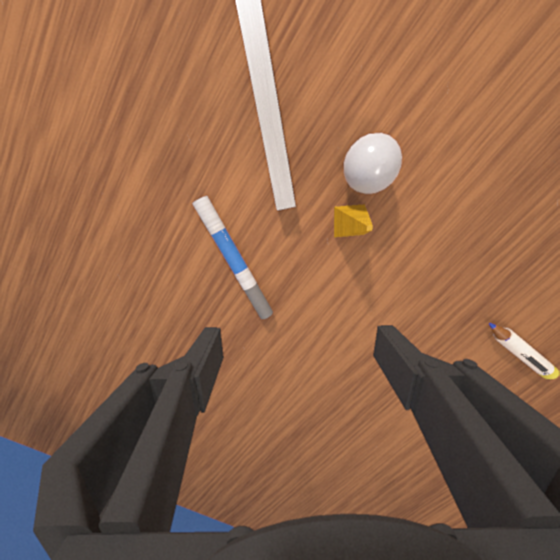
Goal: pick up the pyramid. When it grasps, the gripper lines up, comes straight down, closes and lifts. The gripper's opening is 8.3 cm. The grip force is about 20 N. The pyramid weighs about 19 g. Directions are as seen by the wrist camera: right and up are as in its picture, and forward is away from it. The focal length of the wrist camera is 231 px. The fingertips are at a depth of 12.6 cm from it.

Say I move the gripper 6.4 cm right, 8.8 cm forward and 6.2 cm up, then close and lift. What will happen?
The fingers miss it, and close on air.

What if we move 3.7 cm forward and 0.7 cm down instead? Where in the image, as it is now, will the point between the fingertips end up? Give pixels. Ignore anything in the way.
[294, 337]

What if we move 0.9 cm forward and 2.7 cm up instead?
[297, 290]

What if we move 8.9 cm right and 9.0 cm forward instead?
[385, 315]

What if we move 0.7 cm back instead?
[299, 345]
